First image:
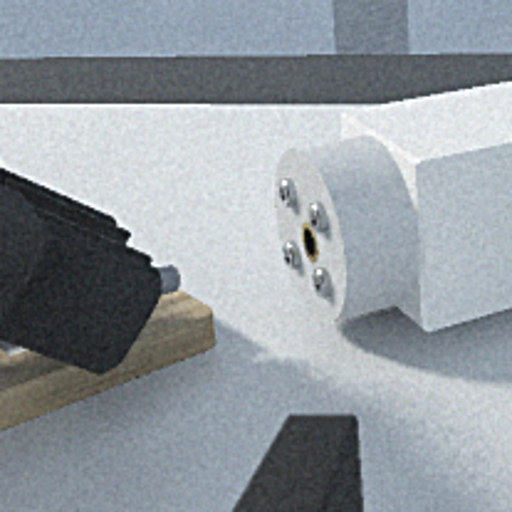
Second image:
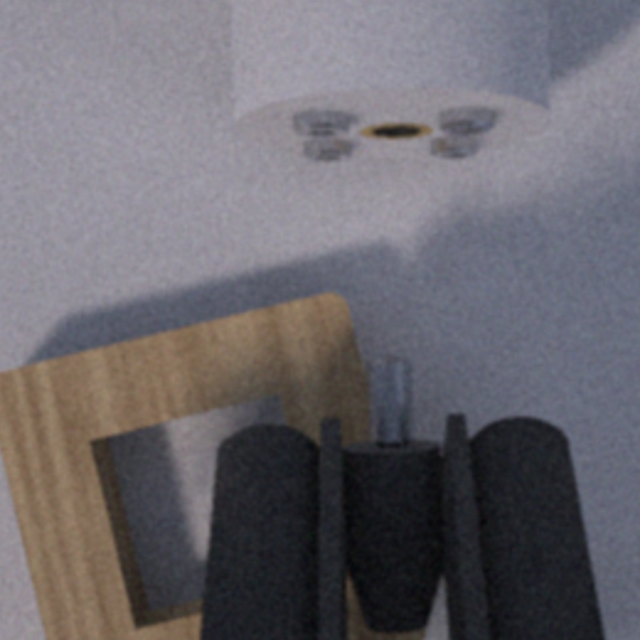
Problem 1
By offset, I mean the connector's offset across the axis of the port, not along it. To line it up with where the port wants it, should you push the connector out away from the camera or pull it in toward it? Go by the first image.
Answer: Pull in
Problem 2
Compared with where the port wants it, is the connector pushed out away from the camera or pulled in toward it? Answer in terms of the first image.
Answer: Pushed out
